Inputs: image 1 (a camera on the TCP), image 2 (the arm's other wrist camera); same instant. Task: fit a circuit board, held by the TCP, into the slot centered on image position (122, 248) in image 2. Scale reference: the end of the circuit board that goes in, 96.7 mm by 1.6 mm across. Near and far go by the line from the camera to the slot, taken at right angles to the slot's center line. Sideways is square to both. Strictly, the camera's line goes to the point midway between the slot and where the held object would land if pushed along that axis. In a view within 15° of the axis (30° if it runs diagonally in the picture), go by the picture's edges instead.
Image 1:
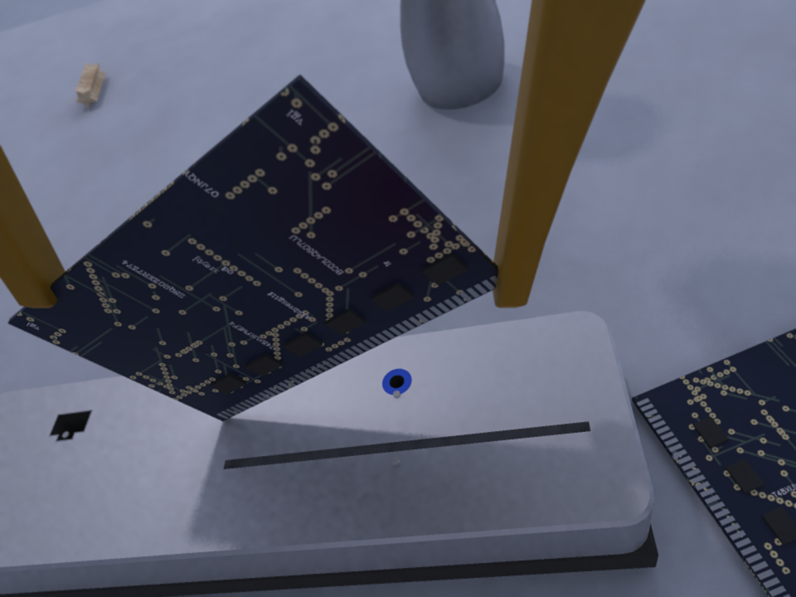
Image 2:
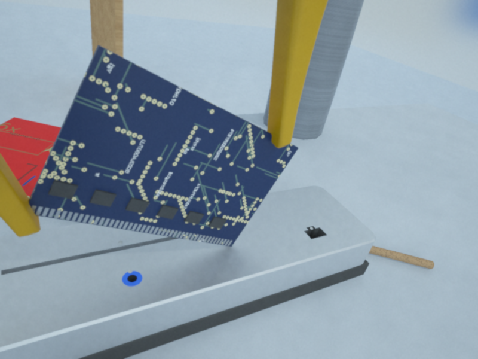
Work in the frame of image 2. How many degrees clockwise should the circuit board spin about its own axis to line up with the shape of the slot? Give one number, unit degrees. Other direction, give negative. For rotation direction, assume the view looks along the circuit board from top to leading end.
1

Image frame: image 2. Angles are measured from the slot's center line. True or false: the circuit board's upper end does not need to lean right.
true

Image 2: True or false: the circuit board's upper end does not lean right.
false

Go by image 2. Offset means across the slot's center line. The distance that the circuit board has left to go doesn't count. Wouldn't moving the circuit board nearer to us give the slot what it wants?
No

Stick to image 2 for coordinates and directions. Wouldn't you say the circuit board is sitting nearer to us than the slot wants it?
Yes

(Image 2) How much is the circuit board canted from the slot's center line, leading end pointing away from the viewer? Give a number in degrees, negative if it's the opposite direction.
-8
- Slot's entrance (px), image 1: [396, 446]
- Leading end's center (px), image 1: [344, 360]
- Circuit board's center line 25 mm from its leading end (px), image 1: [269, 313]
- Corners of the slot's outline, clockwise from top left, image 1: [230, 459], [582, 421], [584, 431], [228, 468]
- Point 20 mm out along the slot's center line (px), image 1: [374, 409]
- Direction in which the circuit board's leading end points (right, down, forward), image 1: [0.63, 0.49, 0.60]
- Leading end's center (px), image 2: [149, 232]
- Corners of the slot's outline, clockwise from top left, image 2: [5, 269], [210, 228], [212, 231], [5, 274]
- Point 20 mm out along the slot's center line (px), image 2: [122, 215]
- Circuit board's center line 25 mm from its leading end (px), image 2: [176, 185]
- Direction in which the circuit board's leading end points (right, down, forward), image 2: [-0.52, 0.81, 0.27]
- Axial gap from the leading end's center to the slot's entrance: 20.6 mm
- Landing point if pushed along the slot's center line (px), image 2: [147, 266]
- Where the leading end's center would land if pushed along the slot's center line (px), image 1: [367, 400]
